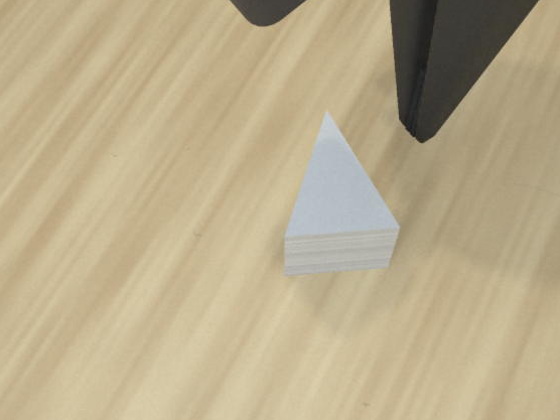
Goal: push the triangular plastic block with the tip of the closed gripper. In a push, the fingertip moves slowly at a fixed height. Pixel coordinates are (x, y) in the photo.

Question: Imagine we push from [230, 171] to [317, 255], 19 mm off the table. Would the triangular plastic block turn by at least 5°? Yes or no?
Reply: Yes
